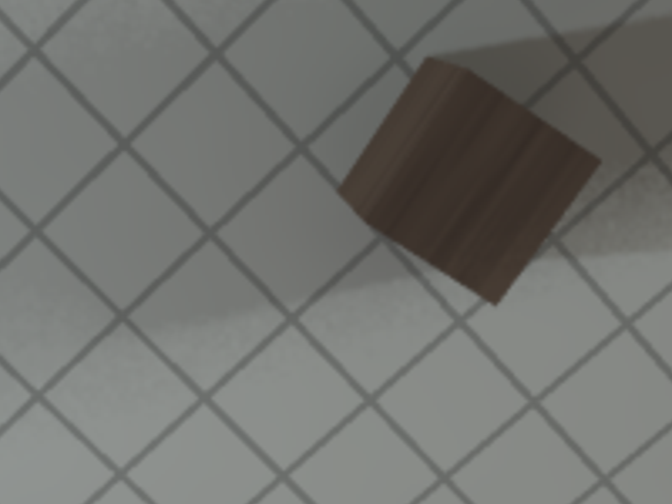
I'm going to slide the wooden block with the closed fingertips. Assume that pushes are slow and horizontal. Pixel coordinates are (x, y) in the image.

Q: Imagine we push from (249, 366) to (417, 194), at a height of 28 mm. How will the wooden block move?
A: It slides, and turns clockwise by about 30° (seen from above).
